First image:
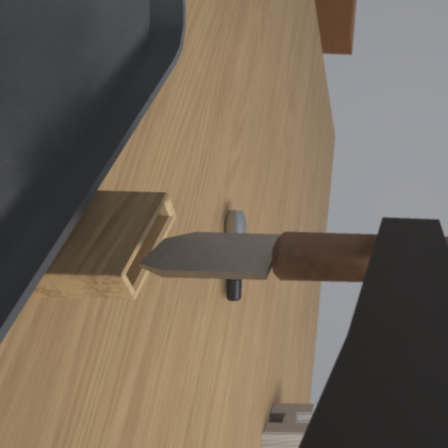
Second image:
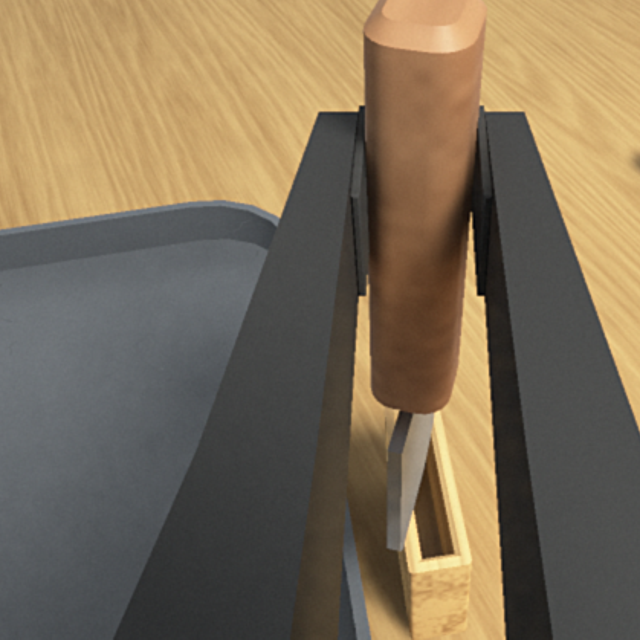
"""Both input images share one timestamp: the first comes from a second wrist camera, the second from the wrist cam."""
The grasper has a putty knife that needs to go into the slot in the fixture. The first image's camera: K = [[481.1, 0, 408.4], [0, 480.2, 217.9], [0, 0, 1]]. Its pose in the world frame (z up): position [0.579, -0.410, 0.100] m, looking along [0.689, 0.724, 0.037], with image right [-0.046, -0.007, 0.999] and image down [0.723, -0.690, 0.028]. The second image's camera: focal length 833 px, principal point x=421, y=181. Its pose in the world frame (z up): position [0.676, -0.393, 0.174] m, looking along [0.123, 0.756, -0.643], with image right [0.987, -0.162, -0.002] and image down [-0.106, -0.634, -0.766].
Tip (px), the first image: x=152, y=251
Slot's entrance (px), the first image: x=151, y=242
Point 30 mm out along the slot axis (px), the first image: x=250, y=245
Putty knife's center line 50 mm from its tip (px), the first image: x=325, y=256
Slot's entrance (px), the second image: x=424, y=478
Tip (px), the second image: x=411, y=504
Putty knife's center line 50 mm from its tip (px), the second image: x=417, y=317
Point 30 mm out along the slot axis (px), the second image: x=424, y=383
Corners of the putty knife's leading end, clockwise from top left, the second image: x=418, y=463, x=424, y=465, x=403, y=548, x=397, y=547
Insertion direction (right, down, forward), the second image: [0.00, 0.77, 0.64]
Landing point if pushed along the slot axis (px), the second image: x=411, y=515
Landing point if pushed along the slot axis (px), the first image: x=138, y=251

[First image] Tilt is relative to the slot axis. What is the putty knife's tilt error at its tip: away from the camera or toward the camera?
The tip is off by 2.3° toward the camera.

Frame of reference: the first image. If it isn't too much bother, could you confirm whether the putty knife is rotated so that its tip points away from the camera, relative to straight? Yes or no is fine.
No

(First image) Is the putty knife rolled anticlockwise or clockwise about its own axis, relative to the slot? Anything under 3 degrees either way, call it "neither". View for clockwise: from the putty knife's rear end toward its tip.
Clockwise

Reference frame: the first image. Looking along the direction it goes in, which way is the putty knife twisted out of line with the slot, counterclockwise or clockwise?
It's twisted 22.2° clockwise out of line.

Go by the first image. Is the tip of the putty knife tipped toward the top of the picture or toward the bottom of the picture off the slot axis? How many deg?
Up, 0.2 degrees

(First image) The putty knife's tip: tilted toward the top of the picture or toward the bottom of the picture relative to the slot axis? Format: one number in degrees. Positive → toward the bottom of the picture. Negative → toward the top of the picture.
-0.2

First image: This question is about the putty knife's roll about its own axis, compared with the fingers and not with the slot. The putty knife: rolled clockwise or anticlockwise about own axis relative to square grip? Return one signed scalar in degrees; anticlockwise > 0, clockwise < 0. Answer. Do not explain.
-12.8

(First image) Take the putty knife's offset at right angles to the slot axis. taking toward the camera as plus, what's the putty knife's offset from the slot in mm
+7.4 mm

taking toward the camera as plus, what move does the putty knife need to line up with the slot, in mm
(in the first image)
-7.4 mm

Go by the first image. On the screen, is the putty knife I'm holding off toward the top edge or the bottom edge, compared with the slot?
bottom

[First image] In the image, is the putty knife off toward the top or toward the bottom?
Bottom

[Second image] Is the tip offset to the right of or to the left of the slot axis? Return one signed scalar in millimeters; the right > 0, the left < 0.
-2.5
